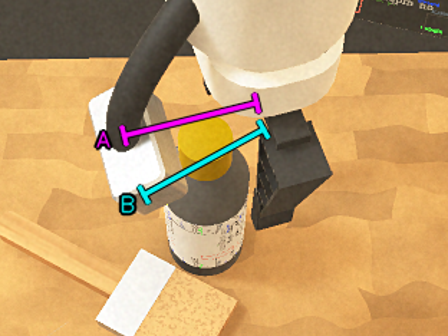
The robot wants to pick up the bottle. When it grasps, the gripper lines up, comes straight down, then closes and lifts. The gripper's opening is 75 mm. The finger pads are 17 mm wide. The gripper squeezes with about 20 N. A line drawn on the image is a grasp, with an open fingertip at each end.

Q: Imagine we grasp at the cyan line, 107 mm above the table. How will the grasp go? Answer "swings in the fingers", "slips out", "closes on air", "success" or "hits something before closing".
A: success
